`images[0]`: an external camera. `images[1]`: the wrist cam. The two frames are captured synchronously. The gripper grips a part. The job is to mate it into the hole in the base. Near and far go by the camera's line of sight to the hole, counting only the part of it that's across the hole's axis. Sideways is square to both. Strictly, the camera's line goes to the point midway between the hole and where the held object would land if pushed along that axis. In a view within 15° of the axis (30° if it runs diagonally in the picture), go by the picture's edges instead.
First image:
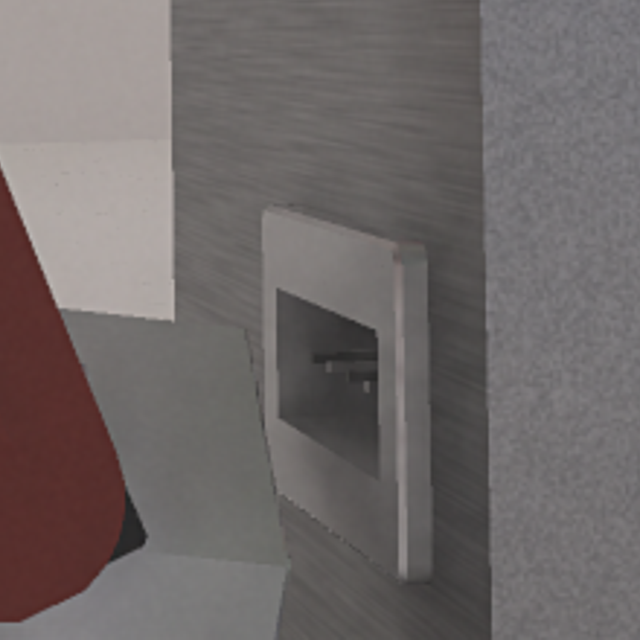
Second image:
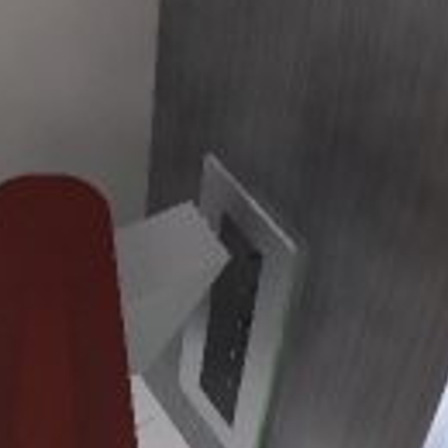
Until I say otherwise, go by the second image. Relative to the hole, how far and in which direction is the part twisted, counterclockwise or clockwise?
It's twisted 20° clockwise.

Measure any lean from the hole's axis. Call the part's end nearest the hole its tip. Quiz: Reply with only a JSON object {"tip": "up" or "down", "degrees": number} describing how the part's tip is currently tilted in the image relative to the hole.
{"tip": "up", "degrees": 5}

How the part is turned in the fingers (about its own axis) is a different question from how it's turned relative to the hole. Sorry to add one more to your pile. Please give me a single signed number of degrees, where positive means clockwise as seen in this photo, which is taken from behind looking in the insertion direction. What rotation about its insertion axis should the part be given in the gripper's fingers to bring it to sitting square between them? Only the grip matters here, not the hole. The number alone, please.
-20

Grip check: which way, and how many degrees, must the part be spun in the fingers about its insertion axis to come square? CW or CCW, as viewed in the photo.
CCW 20°

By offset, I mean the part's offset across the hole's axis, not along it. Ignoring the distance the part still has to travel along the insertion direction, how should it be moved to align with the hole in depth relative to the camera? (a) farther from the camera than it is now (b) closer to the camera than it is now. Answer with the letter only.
b

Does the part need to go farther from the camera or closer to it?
Closer to the camera, by 4 mm.

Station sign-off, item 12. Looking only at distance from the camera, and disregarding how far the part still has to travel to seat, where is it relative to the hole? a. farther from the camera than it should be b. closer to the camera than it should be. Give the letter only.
a

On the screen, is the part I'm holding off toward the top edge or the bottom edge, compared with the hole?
top

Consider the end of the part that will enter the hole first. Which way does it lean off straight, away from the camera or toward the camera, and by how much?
Away from the camera, 7°

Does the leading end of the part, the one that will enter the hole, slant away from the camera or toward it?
away
